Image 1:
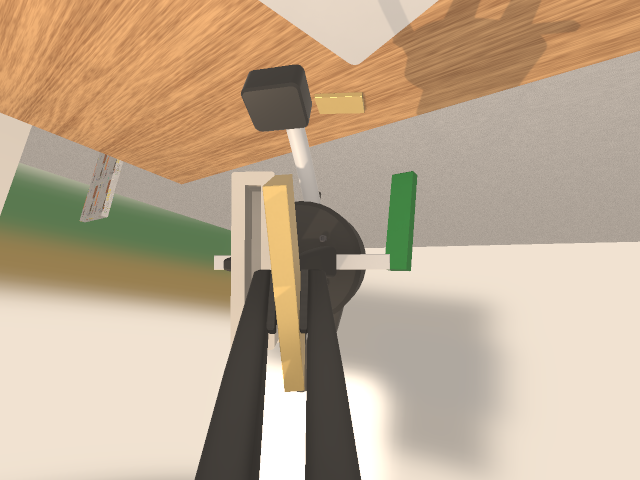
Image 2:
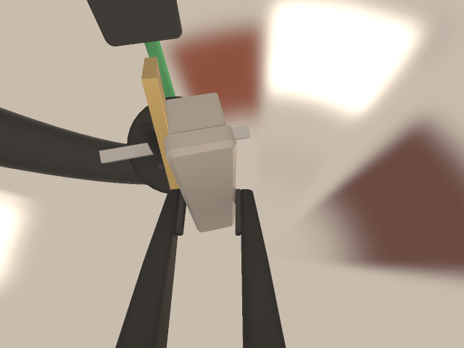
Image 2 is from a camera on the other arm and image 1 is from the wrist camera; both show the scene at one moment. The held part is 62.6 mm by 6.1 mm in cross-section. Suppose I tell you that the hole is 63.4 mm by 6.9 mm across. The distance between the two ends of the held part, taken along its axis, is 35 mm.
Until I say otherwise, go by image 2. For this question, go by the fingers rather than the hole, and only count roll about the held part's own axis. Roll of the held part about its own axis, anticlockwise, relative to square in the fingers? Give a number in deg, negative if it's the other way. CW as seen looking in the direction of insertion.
3
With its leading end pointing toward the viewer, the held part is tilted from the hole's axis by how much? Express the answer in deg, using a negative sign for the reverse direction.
19
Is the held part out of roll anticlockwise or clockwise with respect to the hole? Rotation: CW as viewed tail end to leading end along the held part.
anticlockwise
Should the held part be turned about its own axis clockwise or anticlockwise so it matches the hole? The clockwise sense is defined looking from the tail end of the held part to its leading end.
clockwise
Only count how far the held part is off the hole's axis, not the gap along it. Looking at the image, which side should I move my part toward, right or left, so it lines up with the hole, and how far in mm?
Right, 17.2 mm
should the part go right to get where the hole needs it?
yes
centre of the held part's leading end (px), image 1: (291, 257)
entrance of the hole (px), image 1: (252, 259)
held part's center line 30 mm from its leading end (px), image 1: (286, 291)
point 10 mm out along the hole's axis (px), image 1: (247, 259)
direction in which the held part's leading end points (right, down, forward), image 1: [-0.04, -0.28, 0.96]
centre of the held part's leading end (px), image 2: (164, 143)
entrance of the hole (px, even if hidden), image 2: (203, 158)
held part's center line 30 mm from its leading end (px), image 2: (163, 116)
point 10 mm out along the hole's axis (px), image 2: (200, 141)
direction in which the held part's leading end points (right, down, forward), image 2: [0.24, 0.62, -0.74]
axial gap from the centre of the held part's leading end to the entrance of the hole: 12.1 mm
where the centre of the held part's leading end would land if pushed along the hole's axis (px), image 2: (166, 163)
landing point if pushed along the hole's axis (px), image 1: (293, 257)
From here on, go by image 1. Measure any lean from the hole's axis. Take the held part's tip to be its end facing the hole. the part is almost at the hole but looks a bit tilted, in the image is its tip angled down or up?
its tip is angled up.
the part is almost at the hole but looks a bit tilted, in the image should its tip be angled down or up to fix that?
its tip should be angled down.
